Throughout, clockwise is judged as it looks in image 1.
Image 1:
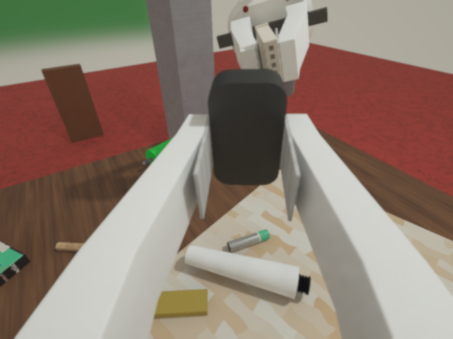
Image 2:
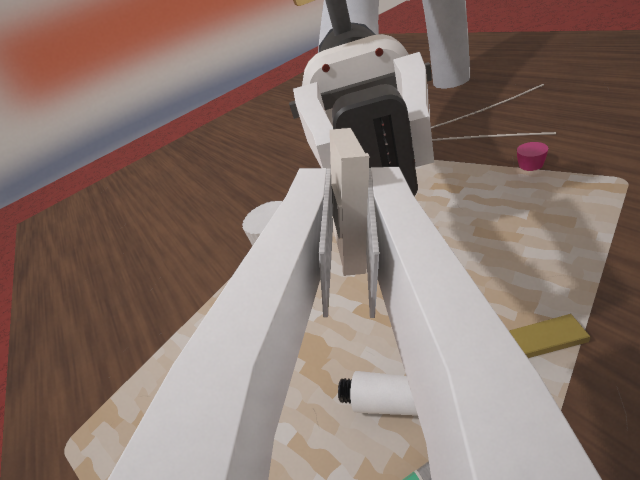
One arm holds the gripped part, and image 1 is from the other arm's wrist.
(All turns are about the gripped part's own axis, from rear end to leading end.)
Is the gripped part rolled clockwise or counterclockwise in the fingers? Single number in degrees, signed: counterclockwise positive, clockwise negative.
0
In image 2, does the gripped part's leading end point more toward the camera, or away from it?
away
